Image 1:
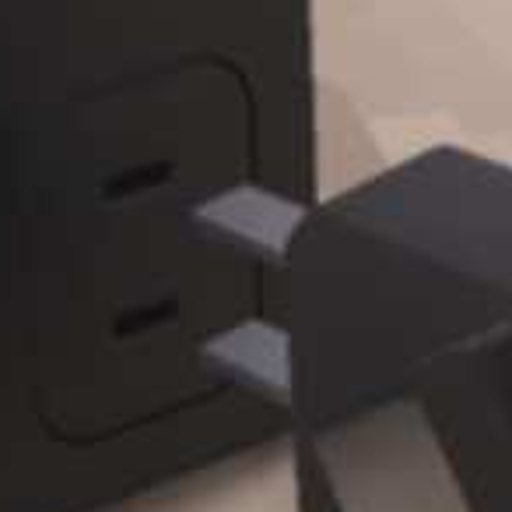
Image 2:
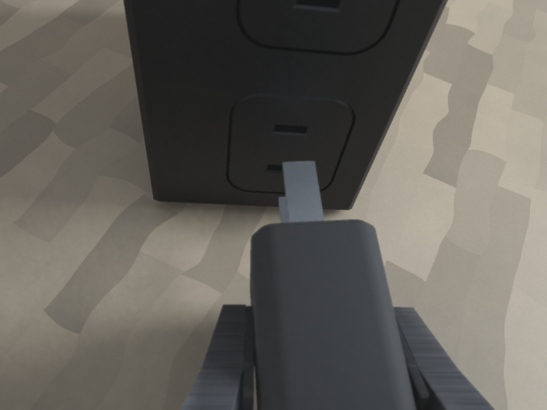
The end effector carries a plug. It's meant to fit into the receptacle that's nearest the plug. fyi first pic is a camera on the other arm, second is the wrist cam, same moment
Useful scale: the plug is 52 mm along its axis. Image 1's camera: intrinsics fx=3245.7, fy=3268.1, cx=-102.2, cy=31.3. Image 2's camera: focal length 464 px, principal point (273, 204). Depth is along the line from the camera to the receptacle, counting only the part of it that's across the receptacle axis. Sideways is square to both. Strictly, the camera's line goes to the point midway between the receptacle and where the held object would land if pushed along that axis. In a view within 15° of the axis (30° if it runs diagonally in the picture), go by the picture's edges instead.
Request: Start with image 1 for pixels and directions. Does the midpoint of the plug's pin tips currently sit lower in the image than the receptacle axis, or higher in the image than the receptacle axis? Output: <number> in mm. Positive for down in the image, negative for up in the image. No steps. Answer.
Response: -0.8

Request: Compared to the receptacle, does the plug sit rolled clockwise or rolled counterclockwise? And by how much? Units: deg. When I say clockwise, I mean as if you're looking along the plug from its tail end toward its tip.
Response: 4.4 degrees counterclockwise

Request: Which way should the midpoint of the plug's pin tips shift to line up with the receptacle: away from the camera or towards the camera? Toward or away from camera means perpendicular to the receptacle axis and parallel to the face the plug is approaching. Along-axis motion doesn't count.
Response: Towards

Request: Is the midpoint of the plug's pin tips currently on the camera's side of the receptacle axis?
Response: No

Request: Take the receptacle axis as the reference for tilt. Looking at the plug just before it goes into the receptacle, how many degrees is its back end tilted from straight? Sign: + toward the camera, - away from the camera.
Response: -4.7°

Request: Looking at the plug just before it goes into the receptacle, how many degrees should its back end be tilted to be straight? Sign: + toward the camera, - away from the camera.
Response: +4.7°
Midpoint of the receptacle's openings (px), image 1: (145, 251)
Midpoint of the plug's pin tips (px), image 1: (220, 273)
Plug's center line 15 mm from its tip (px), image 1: (349, 331)
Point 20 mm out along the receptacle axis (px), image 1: (300, 319)
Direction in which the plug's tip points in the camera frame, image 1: [-0.62, -0.26, 0.74]
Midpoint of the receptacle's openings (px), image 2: (286, 150)
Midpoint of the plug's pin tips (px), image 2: (295, 180)
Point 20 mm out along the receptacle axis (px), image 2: (290, 229)
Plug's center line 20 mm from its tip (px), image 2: (306, 269)
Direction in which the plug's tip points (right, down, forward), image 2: [-0.08, -0.85, 0.52]
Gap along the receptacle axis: 8.1 mm
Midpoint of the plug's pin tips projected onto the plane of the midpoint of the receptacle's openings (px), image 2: (293, 151)
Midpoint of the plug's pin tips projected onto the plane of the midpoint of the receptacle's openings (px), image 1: (159, 246)

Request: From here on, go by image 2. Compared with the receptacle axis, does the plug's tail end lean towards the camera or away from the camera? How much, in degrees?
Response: 3.7 degrees away

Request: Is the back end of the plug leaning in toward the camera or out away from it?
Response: away

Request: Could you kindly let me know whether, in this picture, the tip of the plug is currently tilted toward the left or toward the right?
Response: The tip is tilted toward the left.

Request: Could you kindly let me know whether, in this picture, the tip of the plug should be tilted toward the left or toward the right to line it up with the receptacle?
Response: The tip should be tilted toward the right.
